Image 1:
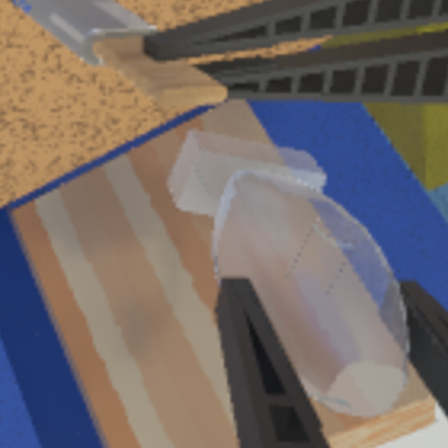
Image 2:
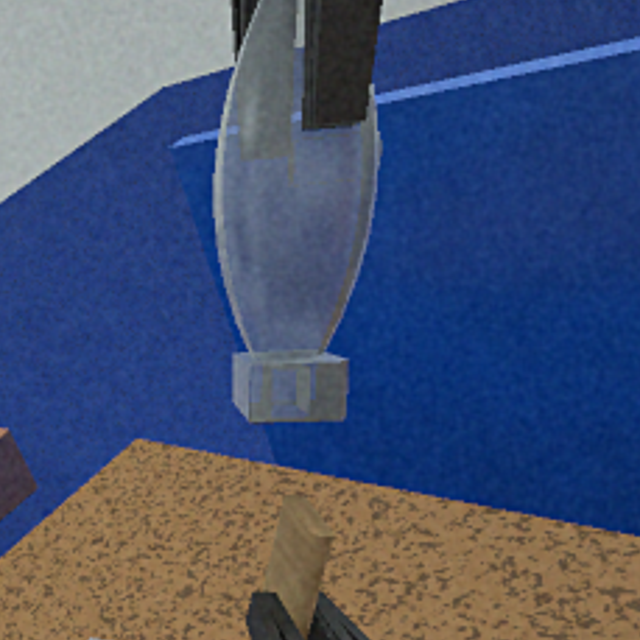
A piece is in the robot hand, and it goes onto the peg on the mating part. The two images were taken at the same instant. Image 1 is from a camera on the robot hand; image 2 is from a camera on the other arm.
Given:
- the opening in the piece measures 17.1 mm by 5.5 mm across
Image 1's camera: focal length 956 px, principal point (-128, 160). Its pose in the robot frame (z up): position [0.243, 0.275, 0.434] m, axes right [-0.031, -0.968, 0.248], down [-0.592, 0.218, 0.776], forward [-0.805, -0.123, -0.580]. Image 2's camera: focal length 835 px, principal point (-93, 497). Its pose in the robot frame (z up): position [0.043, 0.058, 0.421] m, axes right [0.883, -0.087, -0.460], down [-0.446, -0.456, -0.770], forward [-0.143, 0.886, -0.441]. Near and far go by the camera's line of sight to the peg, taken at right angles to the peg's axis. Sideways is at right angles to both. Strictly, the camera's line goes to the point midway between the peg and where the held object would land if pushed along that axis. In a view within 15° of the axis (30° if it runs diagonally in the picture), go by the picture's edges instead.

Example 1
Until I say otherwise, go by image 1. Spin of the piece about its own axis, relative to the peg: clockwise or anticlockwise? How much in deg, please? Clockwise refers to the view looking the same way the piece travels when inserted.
Clockwise, 12 deg

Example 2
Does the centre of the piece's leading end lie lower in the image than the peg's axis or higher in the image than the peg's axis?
Lower

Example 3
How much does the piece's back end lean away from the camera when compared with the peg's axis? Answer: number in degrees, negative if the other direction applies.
-8

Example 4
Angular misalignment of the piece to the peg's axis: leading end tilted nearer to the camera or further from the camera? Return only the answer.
Further

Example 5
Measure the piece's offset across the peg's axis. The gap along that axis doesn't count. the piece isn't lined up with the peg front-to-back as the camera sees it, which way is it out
back, away from the camera

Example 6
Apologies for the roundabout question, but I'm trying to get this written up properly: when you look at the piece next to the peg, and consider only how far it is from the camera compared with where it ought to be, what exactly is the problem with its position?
It's too far from the camera

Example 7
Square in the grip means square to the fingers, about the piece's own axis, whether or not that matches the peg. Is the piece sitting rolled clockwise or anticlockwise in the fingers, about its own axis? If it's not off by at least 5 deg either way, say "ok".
Clockwise

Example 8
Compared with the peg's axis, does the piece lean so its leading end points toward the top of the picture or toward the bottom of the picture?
Up

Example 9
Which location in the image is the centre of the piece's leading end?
(237, 169)

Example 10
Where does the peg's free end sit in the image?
(193, 96)

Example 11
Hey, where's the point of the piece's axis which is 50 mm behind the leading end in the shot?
(332, 332)

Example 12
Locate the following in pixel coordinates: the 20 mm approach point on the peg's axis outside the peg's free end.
(244, 133)

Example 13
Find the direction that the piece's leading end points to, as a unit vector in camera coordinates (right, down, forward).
[0.04, -0.50, 0.87]

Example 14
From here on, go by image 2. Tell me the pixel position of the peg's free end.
(308, 514)

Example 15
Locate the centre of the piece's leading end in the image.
(284, 410)

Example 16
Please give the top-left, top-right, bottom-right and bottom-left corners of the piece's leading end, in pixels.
(232, 402), (314, 399), (347, 420), (249, 423)

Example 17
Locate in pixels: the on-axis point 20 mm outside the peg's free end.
(334, 407)

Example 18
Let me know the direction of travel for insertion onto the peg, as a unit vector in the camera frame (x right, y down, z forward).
[0.00, 0.89, 0.45]

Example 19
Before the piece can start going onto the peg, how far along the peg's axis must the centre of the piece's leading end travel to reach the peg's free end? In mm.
19 mm

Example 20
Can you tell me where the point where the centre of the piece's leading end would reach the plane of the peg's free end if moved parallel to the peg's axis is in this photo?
(261, 514)

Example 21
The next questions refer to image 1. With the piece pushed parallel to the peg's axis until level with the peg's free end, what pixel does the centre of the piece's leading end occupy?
(189, 131)

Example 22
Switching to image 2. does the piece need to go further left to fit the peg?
no

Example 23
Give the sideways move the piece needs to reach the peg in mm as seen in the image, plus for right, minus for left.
+7 mm
